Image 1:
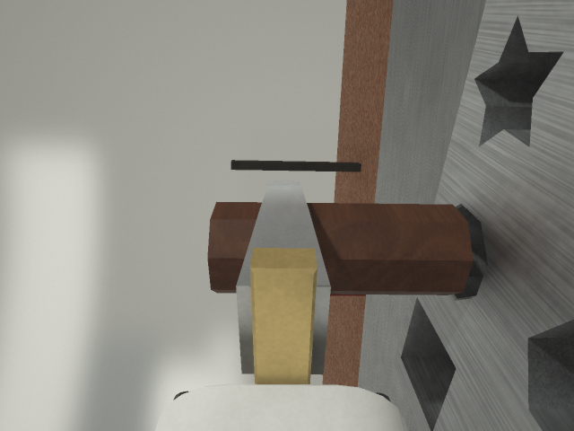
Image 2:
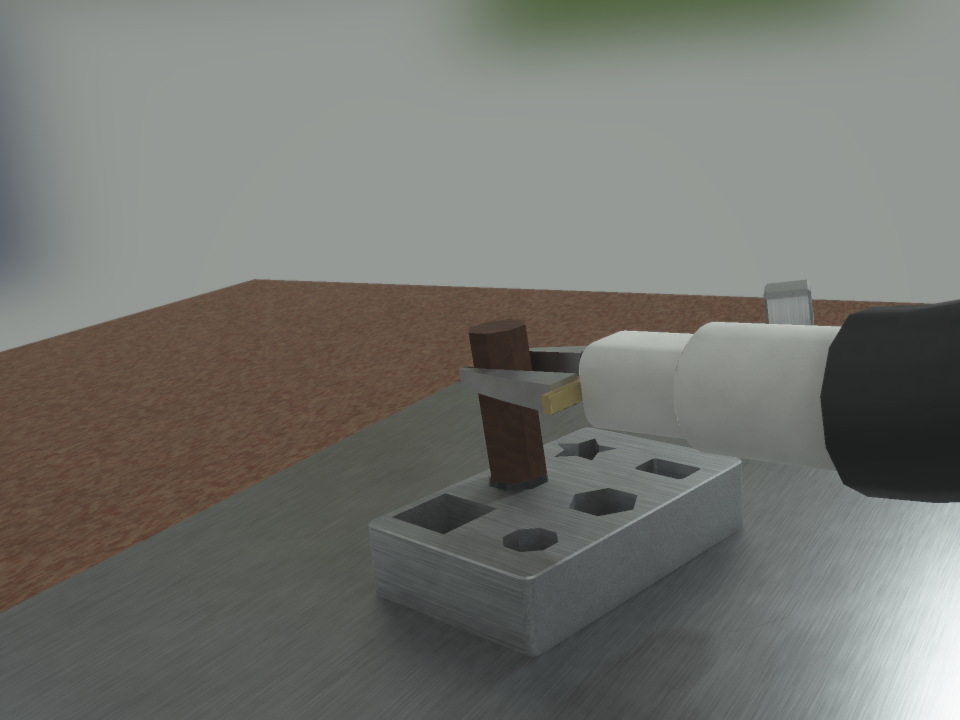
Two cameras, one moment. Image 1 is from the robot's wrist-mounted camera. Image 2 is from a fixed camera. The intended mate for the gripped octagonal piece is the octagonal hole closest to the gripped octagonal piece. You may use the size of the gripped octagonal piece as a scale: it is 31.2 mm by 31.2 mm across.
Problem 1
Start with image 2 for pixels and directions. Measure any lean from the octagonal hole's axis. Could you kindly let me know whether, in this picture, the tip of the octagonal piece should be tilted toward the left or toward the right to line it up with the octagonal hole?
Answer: The tip should be tilted toward the left.
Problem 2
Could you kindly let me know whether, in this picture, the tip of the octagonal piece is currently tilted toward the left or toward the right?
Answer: The tip is tilted toward the right.
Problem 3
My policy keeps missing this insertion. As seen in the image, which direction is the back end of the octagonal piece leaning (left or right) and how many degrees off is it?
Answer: Left, 4.0 degrees
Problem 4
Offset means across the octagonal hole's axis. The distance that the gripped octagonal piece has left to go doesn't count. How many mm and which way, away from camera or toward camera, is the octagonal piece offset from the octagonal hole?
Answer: 1 mm away from the camera.
